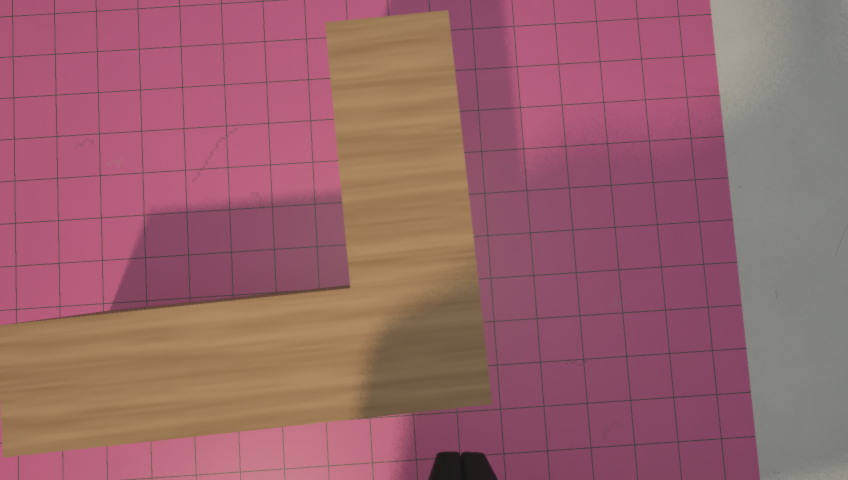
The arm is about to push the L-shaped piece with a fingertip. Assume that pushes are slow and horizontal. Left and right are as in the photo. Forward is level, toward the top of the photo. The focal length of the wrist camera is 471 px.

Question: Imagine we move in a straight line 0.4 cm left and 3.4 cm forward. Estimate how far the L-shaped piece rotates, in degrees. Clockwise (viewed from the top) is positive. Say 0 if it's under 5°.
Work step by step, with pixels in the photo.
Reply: The push goes from (460, 460) to (444, 317).
In the photo, it goes mostly up.
The center of mass is at (320, 281).
The push's line passes right of the center of mass.
Pushing up, right of the center of mass, turns it counterclockwise.
Answer: -15

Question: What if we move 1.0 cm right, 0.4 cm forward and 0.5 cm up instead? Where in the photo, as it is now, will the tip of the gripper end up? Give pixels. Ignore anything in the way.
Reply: (506, 448)

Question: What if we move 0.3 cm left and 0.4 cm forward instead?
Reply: (446, 441)

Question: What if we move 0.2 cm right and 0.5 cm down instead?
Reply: (468, 453)
